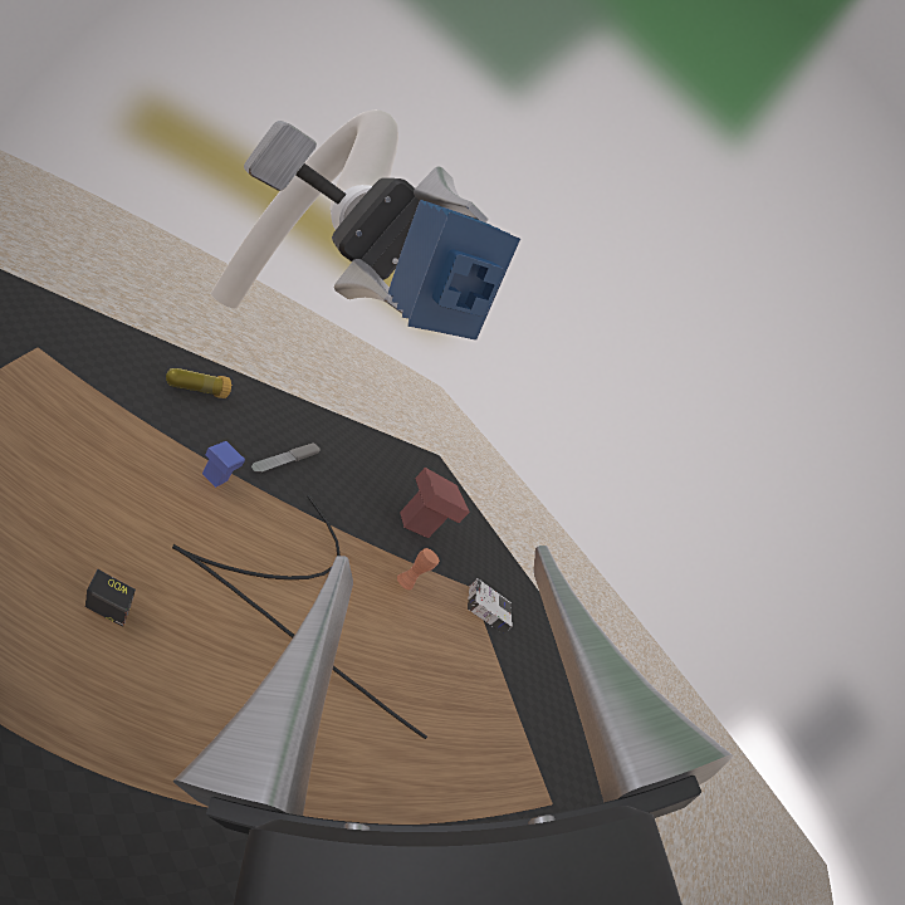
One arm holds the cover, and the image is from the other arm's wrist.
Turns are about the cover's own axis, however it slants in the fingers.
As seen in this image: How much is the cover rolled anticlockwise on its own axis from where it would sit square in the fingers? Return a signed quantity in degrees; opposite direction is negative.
23
